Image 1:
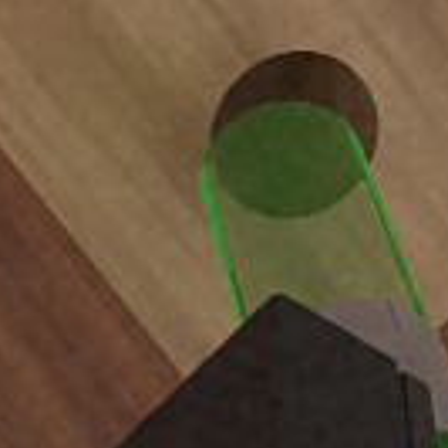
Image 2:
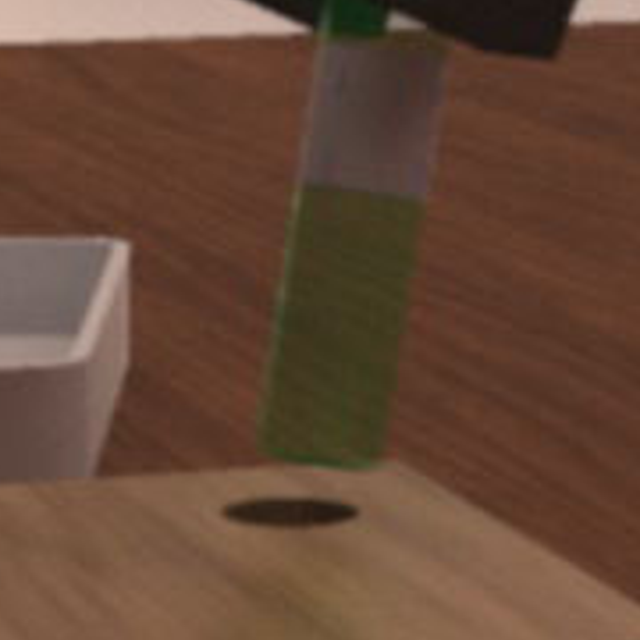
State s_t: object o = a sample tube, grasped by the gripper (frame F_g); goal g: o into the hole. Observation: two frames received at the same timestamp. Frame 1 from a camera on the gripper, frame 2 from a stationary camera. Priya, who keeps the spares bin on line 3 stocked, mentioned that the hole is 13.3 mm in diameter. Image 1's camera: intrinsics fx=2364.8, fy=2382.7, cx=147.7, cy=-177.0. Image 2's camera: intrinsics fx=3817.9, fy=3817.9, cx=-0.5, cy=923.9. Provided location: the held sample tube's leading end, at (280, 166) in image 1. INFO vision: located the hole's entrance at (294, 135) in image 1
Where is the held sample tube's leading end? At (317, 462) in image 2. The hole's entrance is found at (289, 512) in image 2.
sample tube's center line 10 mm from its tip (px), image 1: (306, 242)
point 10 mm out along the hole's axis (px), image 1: (335, 183)
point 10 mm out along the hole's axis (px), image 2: (291, 408)
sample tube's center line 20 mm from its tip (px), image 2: (351, 251)
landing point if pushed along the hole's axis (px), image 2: (317, 513)
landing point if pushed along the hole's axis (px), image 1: (261, 144)
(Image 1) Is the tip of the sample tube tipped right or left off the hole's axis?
right
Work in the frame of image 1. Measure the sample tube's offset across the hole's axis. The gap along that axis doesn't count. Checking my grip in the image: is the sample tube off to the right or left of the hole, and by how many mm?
Left, 3 mm
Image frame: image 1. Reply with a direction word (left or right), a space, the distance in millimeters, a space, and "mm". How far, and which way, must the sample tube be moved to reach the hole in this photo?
right 3 mm
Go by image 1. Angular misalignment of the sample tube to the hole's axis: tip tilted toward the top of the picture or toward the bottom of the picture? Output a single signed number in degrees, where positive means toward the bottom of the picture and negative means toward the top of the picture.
-11
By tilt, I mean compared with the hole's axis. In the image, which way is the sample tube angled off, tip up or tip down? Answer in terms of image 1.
Tip up
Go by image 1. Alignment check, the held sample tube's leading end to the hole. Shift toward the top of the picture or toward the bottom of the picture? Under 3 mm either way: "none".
none
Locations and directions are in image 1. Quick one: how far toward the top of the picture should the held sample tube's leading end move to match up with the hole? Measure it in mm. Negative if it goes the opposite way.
0
